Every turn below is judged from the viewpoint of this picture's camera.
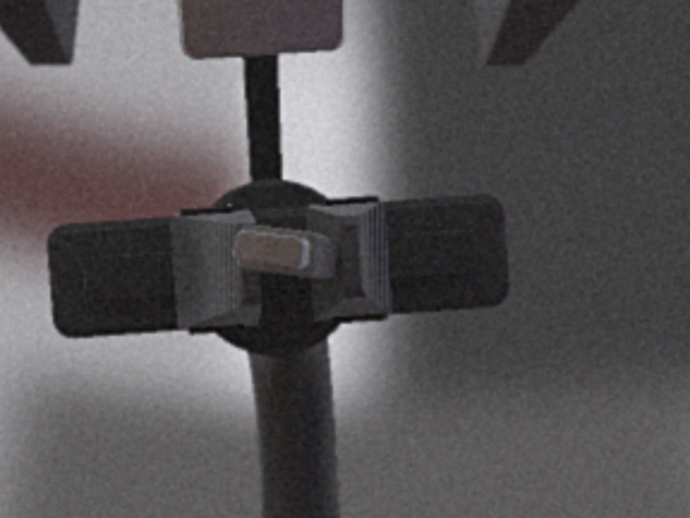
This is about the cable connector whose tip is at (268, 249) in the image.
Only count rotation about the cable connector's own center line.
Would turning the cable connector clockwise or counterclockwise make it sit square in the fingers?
Counterclockwise

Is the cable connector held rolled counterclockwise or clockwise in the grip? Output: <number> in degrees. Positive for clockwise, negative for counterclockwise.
+12
